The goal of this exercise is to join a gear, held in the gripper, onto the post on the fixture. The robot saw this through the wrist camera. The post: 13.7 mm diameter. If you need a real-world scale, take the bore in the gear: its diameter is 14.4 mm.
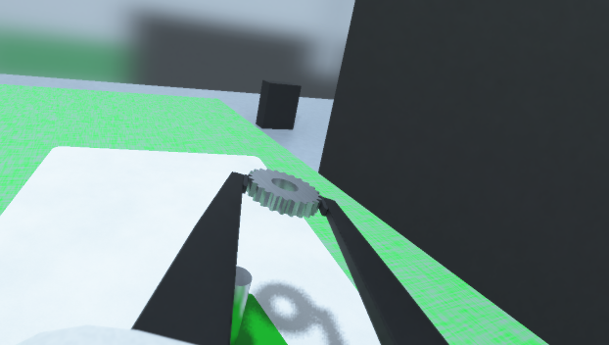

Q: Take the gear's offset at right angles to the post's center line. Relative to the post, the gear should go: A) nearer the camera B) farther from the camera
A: A
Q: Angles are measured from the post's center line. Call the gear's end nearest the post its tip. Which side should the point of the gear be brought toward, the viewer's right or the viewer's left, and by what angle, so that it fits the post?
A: The viewer's right, 4°
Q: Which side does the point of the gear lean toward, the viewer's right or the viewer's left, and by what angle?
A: The viewer's left, 4°
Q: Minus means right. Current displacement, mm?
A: -11.1 mm
